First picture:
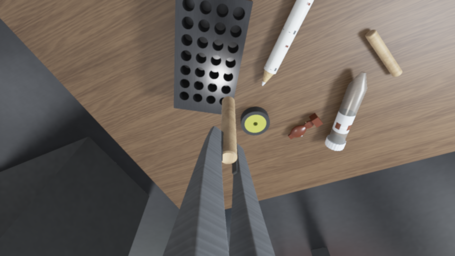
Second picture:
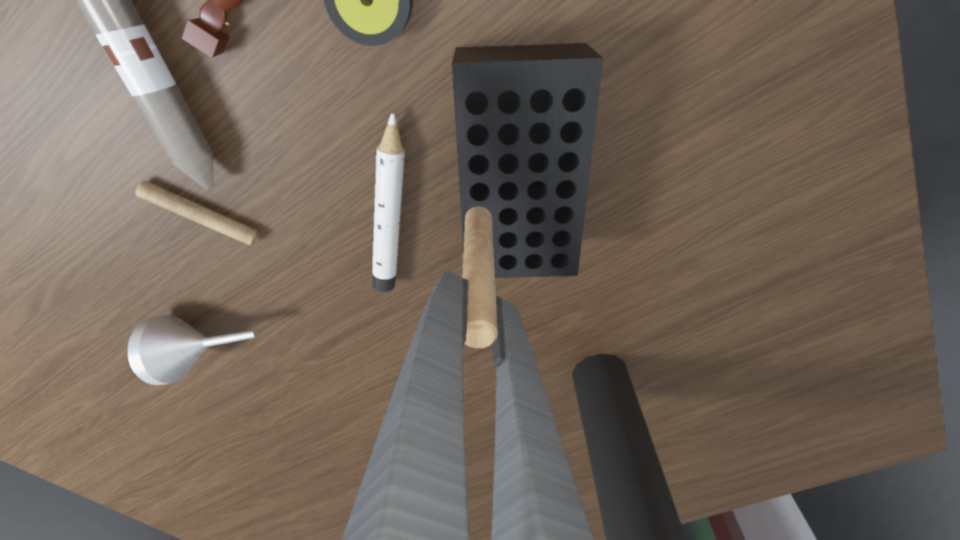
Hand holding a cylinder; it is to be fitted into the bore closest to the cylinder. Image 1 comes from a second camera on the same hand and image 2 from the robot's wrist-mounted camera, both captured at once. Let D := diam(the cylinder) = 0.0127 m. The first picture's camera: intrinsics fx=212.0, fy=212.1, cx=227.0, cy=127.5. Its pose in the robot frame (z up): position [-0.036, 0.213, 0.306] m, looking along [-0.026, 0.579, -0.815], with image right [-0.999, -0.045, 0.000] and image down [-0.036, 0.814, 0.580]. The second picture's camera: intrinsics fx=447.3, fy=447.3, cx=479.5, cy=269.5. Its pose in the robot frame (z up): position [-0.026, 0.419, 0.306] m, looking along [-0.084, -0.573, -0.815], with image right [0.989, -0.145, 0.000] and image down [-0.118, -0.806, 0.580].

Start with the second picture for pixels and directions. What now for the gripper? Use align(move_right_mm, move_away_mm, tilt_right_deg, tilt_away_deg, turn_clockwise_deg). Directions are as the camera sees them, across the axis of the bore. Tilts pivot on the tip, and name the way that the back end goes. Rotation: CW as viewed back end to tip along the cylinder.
align(0.0, 0.0, 0, 0, 0)
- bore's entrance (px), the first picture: (228, 76)
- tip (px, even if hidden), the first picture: (228, 101)
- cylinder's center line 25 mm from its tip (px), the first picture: (228, 114)
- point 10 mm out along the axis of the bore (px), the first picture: (228, 79)
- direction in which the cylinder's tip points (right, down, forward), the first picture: [0.00, -0.58, 0.81]
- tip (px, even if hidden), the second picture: (478, 217)
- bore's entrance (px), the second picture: (478, 164)
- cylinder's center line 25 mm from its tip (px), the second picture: (478, 244)
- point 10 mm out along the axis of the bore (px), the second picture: (478, 171)
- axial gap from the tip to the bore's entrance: 65.6 mm
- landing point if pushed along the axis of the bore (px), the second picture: (478, 164)
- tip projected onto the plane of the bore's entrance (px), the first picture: (228, 76)
